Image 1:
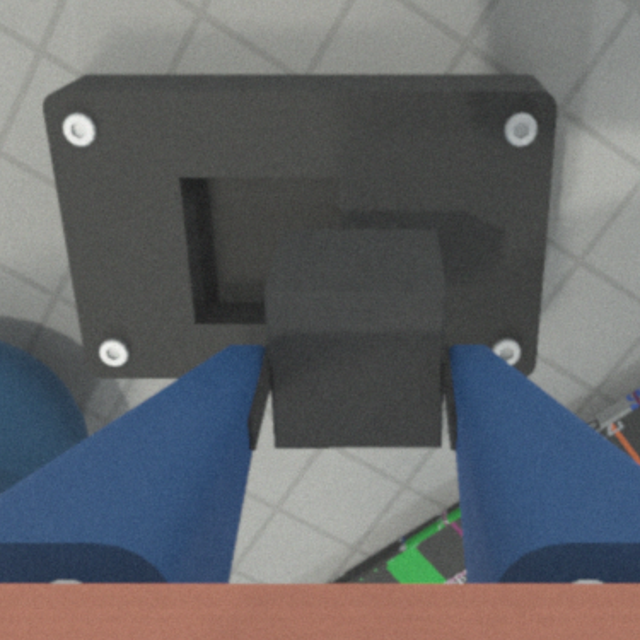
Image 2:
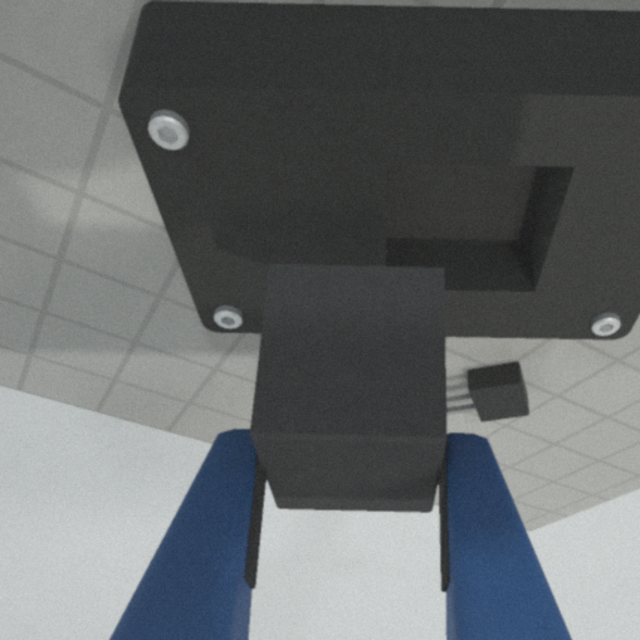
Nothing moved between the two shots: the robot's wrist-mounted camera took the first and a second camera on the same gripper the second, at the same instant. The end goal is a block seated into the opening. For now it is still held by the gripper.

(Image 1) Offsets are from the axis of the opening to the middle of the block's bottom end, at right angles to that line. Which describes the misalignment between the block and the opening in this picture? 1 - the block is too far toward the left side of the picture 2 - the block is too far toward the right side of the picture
2

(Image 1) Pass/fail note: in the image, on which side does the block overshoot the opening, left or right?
Right

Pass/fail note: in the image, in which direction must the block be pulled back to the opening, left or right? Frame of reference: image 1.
Left
